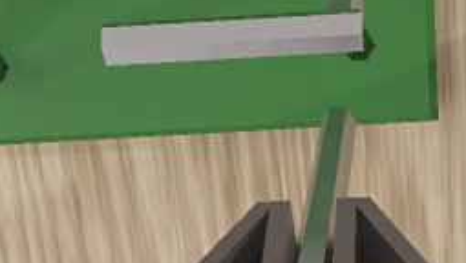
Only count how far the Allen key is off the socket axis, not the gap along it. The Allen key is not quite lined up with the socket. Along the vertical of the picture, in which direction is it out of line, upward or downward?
Downward
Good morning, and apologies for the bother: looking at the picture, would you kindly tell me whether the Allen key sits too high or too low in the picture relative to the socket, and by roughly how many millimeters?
Too low, by 1 mm
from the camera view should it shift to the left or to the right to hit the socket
to the right
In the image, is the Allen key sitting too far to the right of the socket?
No
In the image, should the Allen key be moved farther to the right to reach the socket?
Yes
